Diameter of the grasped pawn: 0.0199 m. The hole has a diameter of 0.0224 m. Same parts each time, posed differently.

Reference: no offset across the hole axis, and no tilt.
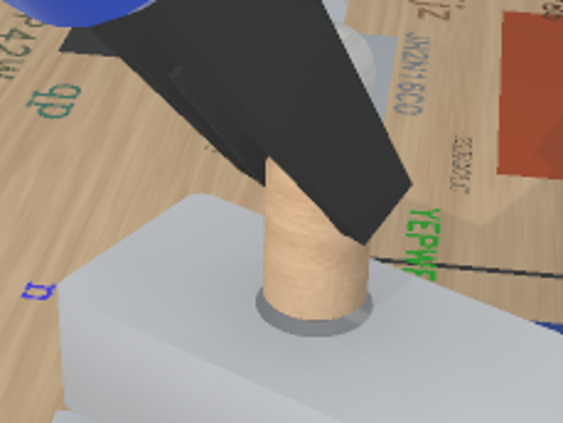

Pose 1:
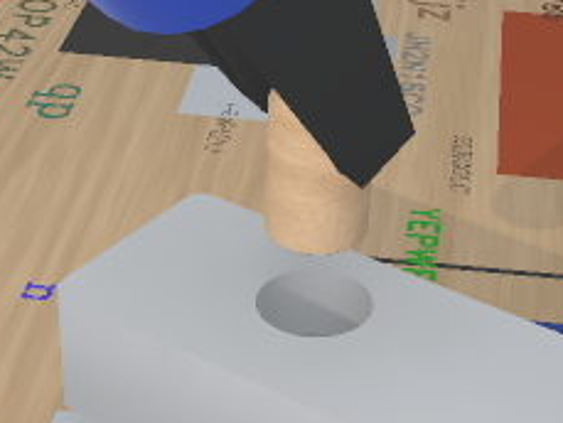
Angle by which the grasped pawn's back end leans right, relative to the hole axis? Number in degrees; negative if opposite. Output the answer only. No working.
0
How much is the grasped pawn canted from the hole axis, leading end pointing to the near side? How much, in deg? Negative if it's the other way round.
0
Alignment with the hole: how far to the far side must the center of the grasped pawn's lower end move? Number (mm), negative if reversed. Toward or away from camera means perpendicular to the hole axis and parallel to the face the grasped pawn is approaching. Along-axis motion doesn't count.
-9.2
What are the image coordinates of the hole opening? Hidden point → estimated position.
[314, 302]
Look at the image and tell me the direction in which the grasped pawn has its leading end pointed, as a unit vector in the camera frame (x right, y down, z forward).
[-0.08, 0.85, 0.53]

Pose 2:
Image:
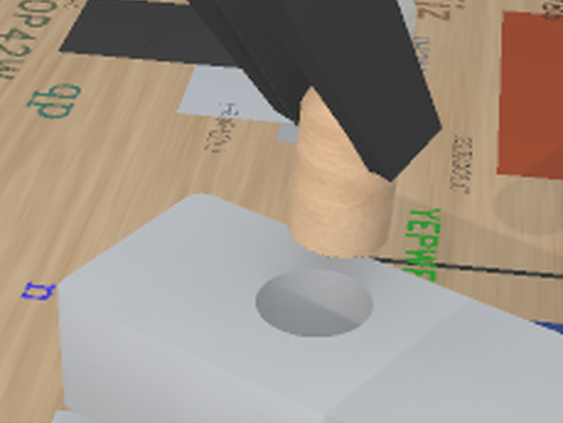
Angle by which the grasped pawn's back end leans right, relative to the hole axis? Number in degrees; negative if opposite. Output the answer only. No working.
4
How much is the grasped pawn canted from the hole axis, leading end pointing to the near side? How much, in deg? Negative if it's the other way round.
-1
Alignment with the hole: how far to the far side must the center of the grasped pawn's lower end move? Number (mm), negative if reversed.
-14.0
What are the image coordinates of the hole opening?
[314, 302]
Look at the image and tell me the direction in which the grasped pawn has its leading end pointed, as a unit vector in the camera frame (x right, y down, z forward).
[-0.14, 0.83, 0.54]

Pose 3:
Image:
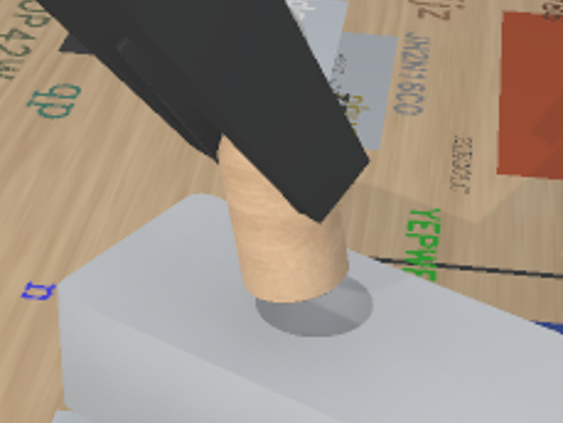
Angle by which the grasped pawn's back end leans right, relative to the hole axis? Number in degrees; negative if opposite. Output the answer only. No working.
-10
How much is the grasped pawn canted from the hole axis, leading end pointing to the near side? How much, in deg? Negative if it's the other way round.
1
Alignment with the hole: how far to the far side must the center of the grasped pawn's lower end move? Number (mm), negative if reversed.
3.3
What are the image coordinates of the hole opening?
[314, 302]
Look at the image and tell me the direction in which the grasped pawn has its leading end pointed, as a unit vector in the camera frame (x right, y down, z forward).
[0.10, 0.85, 0.52]

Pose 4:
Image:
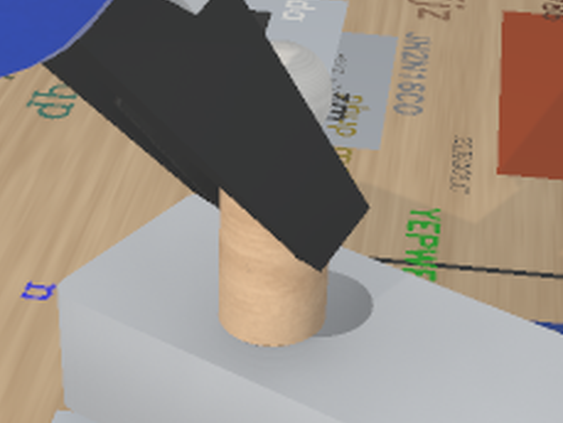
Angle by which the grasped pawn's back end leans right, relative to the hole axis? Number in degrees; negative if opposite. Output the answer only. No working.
1
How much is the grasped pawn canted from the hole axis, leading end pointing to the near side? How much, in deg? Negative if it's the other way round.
0
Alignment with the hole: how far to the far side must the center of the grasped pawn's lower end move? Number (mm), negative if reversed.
7.5
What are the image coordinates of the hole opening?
[314, 302]
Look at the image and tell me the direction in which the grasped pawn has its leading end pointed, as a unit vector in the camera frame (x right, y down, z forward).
[-0.09, 0.84, 0.53]

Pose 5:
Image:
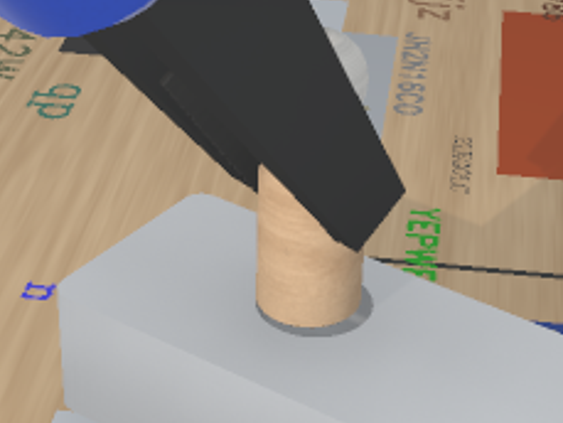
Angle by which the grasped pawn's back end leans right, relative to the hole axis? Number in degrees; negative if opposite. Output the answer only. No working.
0
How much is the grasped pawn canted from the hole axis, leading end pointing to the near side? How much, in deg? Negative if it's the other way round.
0
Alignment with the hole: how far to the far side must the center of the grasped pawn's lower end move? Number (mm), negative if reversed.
1.5
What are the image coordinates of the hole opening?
[314, 302]
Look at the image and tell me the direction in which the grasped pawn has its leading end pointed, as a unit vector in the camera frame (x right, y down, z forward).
[-0.08, 0.85, 0.53]

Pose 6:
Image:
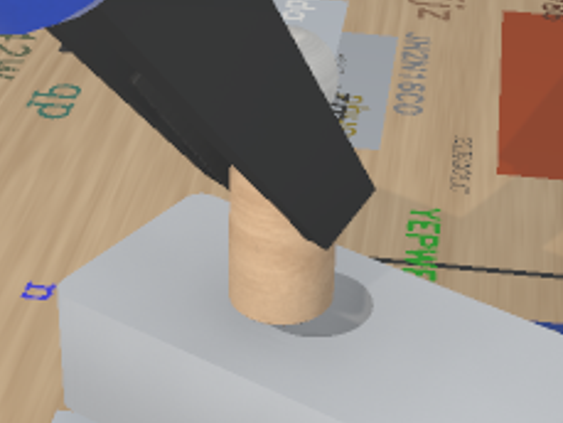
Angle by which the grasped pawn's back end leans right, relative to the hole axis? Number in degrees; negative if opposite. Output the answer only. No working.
0
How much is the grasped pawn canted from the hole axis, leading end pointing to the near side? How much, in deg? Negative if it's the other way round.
0
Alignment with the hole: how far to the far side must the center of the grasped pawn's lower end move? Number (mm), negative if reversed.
-0.4
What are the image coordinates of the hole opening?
[314, 302]
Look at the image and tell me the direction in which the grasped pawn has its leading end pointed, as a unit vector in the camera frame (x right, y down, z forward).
[-0.08, 0.85, 0.53]

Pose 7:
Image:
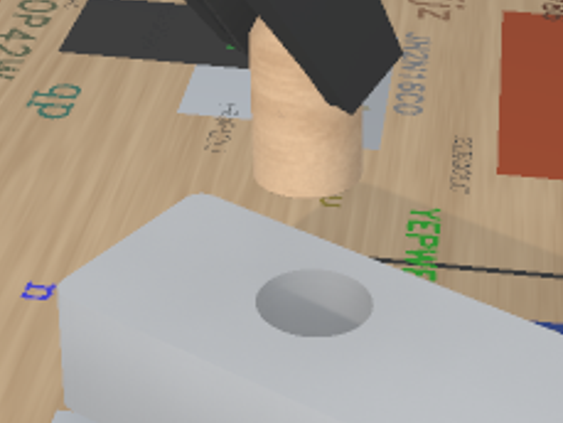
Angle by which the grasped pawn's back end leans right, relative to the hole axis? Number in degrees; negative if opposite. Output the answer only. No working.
-2
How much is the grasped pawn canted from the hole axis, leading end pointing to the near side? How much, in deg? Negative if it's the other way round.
2
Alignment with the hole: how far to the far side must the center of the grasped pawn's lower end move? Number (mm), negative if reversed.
-2.5
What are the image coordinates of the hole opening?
[314, 302]
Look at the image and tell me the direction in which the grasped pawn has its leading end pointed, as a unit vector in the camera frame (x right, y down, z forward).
[-0.03, 0.87, 0.50]
